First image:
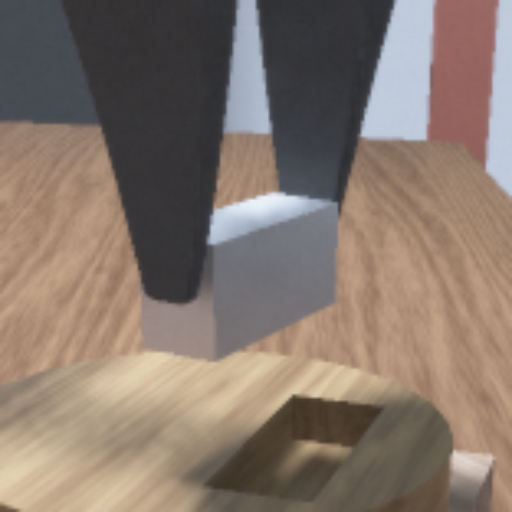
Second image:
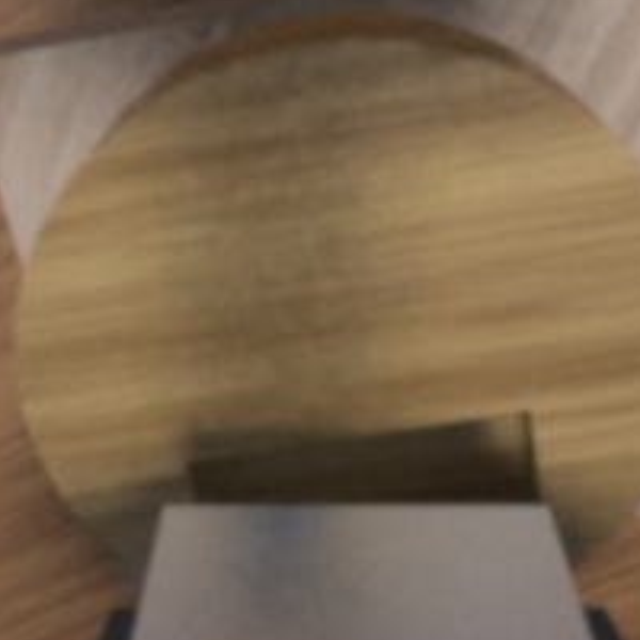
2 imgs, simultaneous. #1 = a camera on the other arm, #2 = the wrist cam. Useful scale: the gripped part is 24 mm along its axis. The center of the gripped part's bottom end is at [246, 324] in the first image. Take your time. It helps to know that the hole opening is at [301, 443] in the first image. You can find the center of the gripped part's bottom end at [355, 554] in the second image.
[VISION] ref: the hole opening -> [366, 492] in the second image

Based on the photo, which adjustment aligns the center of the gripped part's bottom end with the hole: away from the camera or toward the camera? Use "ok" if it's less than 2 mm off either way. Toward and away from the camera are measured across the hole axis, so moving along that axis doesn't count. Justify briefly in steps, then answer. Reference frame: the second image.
The second image: leading end at [355, 554], hole at [366, 492]
The first image: leading end at [246, 324], hole at [301, 443]
Let g be the gap along the axis, d the offset away from the second image's camera, and s the offset to the right in the second image
s ≈ -2.4 mm
In the second image it looks 8.2 mm out along the axis: 0.65 g + 0.76 d + 0.01 s = 8.2
In the first image it looks 26.7 mm out along the axis: 0.93 g - 0.16 d + 0.34 s = 26.7
Solving: g = 27.4 mm, d = -12.6 mm
Final answer: away
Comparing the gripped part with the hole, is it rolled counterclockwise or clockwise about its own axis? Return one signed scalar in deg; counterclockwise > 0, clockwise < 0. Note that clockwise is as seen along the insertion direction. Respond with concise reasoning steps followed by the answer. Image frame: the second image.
Across its leading end, its midline runs from [167, 554] to [542, 554]
Matched to the hole, that would run from [172, 580] to [541, 527]
So it's rolled about 10° clockwise
Final answer: -10
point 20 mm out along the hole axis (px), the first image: [303, 361]
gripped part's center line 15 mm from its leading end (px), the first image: [246, 258]
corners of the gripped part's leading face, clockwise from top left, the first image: [142, 348], [272, 291], [335, 302], [214, 362]
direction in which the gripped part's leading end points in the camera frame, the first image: [-0.06, 0.92, 0.39]
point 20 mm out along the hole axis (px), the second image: [372, 581]
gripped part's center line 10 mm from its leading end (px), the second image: [357, 611]
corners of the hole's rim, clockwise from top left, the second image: [184, 462], [530, 409], [544, 521], [214, 569]
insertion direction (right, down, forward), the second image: [0.00, -0.32, 0.95]
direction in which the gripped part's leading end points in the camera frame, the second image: [0.00, -0.32, 0.95]
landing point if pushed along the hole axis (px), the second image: [349, 432]
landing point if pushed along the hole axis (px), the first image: [246, 436]
